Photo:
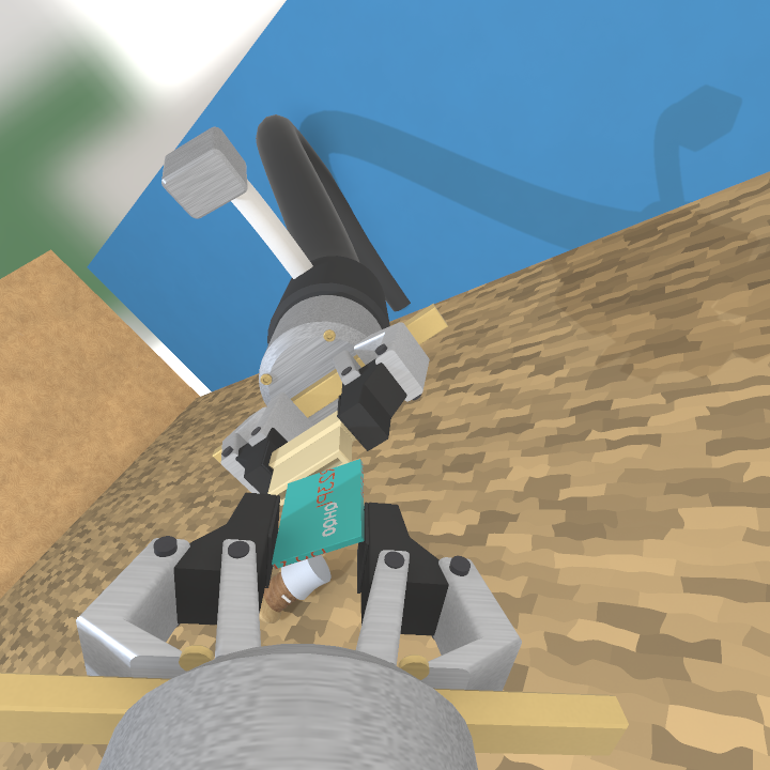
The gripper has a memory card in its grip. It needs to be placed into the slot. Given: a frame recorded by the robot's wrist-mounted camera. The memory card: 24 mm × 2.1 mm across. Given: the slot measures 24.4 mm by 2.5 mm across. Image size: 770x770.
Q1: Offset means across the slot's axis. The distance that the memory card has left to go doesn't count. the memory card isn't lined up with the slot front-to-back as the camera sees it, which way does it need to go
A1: back, away from the camera
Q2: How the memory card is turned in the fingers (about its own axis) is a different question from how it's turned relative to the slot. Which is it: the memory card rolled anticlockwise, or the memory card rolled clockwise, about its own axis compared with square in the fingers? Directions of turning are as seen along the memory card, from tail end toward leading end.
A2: anticlockwise
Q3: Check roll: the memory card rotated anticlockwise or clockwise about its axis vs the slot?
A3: clockwise
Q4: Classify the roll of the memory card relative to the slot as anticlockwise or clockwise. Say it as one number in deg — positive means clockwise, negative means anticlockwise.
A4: 14.2
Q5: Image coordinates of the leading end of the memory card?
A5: (325, 473)
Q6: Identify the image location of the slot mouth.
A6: (309, 479)
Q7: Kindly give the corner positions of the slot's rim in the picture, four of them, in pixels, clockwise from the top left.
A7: (276, 495), (337, 457), (342, 462), (281, 500)
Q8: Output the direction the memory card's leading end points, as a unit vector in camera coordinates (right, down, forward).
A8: [-0.05, -0.45, 0.89]
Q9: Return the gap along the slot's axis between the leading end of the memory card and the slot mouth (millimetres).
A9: 3
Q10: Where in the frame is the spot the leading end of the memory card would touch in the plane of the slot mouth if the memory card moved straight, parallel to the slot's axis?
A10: (325, 466)
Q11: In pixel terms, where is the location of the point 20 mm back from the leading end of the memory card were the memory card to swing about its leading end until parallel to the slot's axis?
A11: (320, 519)
